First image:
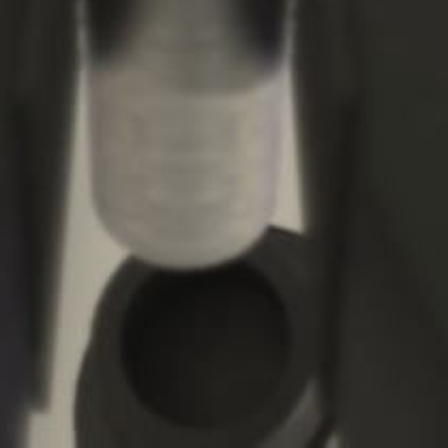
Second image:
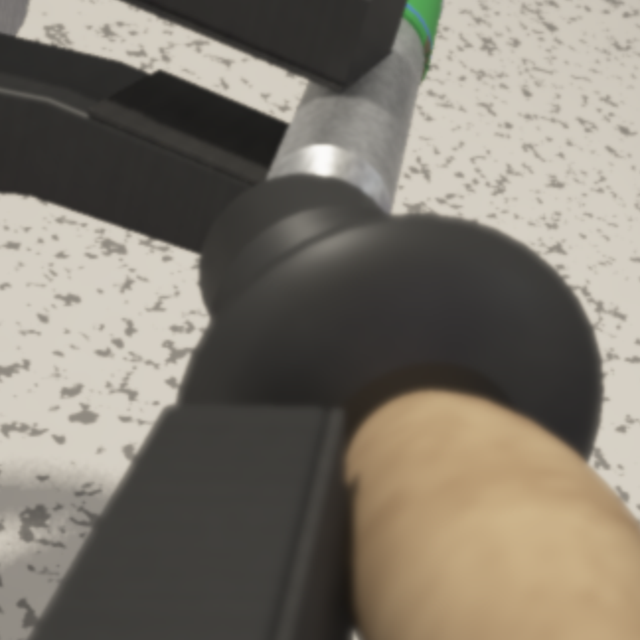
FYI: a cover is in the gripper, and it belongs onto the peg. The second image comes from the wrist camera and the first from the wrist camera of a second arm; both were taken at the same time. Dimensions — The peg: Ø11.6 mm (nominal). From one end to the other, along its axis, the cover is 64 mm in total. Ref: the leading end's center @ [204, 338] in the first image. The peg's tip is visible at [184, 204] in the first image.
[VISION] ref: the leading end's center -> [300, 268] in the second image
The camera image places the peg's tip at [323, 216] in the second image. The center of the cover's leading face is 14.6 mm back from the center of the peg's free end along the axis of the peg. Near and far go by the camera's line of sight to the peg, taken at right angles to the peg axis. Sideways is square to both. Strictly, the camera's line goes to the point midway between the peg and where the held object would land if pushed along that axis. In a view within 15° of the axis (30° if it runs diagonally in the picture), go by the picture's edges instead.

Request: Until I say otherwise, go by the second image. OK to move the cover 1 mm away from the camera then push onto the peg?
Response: Not yet. Tilt the cover's rear end 19 deg left and 8 deg away from the camera, pivoting on its leading end. Then make that move, and guide it straight on.

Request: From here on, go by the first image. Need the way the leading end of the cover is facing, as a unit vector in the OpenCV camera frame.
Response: [-0.11, -0.49, -0.87]

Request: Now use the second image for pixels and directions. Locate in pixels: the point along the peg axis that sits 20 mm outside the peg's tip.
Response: [292, 315]

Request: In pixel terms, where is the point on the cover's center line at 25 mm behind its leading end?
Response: [388, 409]

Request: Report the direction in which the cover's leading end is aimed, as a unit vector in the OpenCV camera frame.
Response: [-0.38, -0.45, 0.81]

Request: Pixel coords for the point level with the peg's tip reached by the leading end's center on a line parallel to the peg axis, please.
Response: [322, 200]

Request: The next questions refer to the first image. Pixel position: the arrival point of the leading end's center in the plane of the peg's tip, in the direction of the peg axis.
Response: [207, 211]
